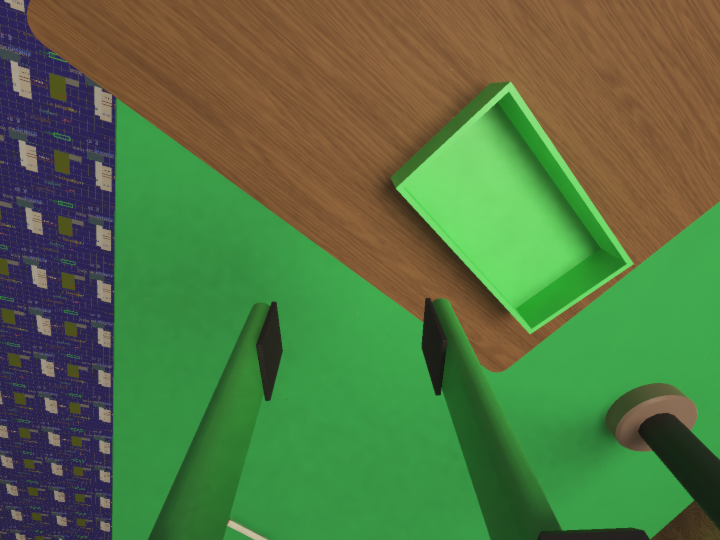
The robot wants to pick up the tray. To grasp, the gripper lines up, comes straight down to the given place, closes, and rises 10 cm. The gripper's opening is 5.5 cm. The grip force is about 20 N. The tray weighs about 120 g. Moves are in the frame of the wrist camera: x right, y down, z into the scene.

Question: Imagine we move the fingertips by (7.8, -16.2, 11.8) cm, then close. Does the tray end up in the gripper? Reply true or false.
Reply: false
